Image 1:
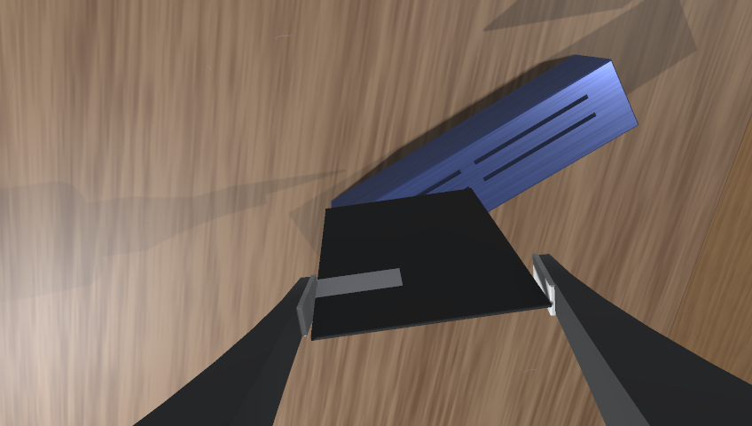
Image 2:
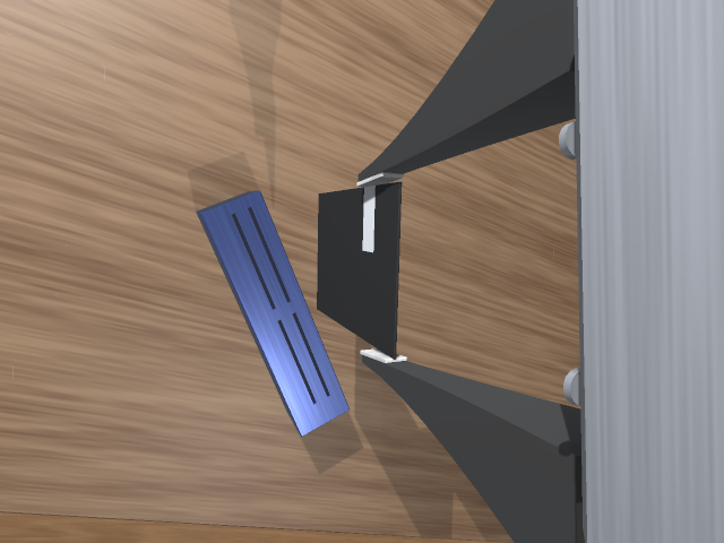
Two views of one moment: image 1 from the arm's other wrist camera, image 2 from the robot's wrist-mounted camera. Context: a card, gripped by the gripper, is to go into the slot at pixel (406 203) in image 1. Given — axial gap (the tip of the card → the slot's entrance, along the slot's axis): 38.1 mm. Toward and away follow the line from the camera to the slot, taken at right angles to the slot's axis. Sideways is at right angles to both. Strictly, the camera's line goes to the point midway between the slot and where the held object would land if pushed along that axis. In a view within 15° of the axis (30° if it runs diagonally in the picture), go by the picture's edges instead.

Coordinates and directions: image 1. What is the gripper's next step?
Tilt the card's back end 2° right, pivoting on its tip. Turn it 23° counterclockwise, as seen from its back end. Shift the card 2 mm right and 16 mm to the far side. Then slide it straight in.
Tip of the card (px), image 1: (398, 199)
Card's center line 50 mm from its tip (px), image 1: (413, 255)
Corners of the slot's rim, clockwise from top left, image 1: (352, 232), (458, 169), (460, 173), (355, 236)
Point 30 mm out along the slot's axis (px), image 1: (416, 226)
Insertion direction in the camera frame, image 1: [-0.08, -0.33, 0.94]
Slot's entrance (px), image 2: (269, 256)
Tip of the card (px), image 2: (318, 252)
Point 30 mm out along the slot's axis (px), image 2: (282, 263)
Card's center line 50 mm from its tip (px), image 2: (356, 261)
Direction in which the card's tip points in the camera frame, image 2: [-0.36, -0.11, 0.93]
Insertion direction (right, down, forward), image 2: [-0.38, -0.15, 0.91]
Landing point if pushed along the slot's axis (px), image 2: (297, 244)
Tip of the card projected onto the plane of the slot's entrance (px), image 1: (388, 173)
